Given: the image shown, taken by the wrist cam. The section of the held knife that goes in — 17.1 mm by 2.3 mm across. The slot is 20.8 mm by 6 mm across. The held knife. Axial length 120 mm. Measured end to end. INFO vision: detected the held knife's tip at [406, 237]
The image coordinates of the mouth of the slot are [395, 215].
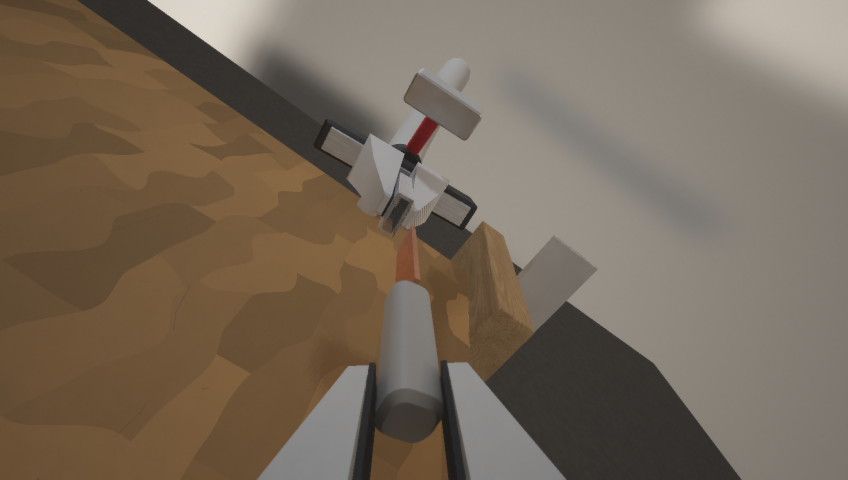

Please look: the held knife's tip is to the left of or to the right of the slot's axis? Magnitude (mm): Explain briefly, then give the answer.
Tip at [406, 237], slot at [395, 215]
Gap along the axis ≈ 9.5 mm
Pushed straight in, it lands at [406, 231]
Its miss has a component of 11.1 px right
Scale that way ≈ 1.81 px/mm
Offset = 11.1 / 1.81 = 6.1 mm
Answer: right, 6.1 mm
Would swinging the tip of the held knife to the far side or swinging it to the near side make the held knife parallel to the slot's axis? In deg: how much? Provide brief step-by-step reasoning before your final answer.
If it were straight, the held knife would be seen about 19° from end-on
It's seen about 20° from end-on
Its back end leans 20 - 19 = 1° to the far side, so its tip points to the near side
Answer: far side, 1 degree
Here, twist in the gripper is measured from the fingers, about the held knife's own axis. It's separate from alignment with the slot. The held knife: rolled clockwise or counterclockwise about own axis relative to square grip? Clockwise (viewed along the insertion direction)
clockwise
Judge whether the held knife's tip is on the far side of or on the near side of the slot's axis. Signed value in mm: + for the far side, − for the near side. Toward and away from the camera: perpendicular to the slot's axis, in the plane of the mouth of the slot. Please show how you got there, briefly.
Tip at [406, 237], slot at [395, 215]
Gap along the axis ≈ 9.5 mm
Pushed straight in, it lands at [406, 231]
Its miss has a component of 15.8 px to the far side
Scale that way ≈ 1.72 px/mm
Offset = 15.8 / 1.72 = 9.2 mm
Answer: 9.2
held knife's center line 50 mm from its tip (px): [406, 280]
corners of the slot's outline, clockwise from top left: [400, 196], [409, 202], [391, 233], [381, 228]
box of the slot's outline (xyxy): [381, 196, 409, 233]
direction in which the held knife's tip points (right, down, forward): [-0.07, -0.35, 0.93]
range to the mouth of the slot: 20.0 cm
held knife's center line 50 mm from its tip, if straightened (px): [406, 278]
